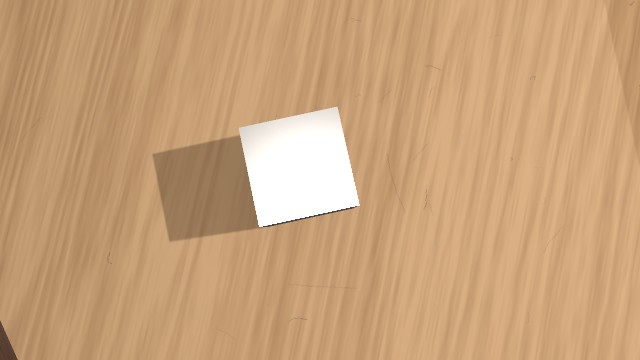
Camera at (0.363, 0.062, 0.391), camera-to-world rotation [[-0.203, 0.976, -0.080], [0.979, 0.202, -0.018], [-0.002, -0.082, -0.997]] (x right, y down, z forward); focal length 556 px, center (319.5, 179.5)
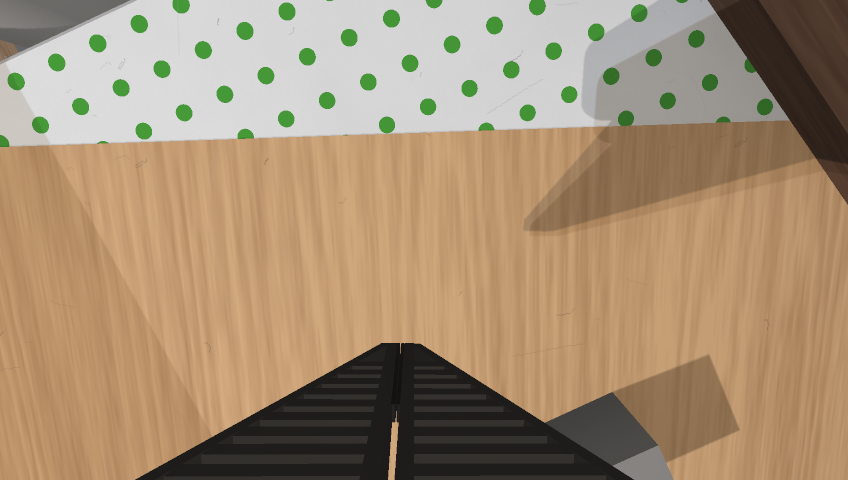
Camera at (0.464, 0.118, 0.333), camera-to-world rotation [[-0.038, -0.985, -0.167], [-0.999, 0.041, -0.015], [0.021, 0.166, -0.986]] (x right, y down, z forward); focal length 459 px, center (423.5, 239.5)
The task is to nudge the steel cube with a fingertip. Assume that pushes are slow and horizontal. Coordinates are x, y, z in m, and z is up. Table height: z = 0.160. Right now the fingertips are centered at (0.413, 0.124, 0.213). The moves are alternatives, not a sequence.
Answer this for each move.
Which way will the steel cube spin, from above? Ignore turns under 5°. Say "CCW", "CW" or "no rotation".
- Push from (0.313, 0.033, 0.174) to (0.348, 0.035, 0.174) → CCW
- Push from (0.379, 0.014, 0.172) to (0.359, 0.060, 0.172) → CCW
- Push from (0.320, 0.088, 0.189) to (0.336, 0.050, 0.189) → CCW
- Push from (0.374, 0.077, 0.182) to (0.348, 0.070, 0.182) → CCW
